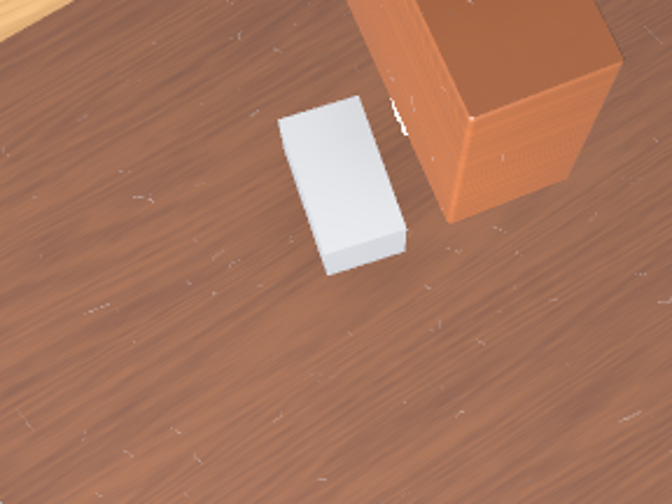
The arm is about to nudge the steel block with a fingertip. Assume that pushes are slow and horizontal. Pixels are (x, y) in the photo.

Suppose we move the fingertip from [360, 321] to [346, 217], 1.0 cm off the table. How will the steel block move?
It slides along with almost no turn.
